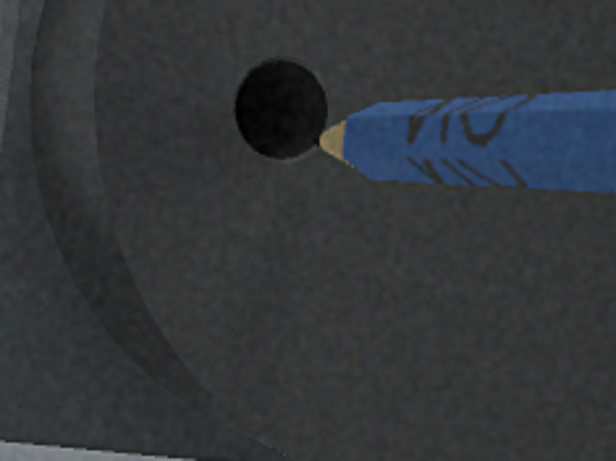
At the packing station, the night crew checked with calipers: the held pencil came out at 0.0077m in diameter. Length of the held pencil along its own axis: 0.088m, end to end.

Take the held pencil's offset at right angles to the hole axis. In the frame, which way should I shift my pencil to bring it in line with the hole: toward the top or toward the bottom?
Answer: top
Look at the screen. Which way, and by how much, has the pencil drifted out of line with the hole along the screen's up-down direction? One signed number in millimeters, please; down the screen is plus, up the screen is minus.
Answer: +3 mm
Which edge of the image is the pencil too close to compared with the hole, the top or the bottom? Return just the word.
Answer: bottom
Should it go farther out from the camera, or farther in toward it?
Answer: Farther in toward the camera, 2 mm.
